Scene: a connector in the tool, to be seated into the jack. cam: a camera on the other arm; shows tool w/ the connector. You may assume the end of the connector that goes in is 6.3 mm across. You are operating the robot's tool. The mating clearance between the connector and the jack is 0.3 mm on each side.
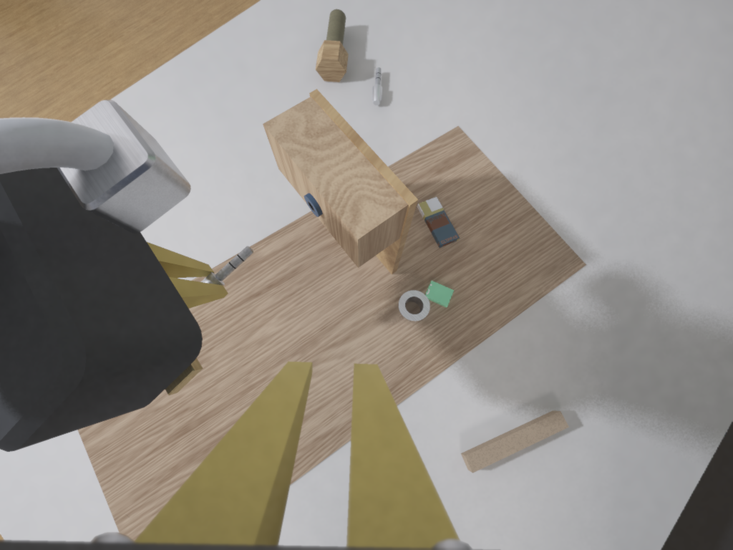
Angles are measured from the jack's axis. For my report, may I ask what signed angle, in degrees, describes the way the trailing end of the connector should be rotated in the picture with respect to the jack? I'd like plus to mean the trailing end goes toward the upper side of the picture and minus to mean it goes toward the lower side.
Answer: +9°

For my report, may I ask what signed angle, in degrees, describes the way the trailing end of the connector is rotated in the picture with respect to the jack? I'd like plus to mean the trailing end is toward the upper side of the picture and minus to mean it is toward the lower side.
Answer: -9°

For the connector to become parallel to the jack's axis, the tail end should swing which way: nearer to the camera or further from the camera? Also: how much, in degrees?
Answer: Nearer, 2°

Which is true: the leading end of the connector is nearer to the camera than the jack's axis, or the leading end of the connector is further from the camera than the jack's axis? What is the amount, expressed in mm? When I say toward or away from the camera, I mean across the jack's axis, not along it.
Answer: Can't tell exactly from this view: somewhere between 4.0 mm nearer and 12.0 mm further. I'd look again from closer, or from another side.

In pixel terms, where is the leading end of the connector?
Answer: (251, 248)

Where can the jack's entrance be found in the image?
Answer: (311, 206)

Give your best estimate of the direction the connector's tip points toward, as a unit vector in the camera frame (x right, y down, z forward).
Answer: [0.71, -0.69, 0.13]

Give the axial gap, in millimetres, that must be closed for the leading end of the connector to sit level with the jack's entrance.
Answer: 52.0 mm

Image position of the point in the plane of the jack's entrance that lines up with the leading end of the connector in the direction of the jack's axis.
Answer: (312, 208)

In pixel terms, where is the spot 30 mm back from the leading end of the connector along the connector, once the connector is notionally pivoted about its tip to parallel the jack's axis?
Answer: (213, 273)
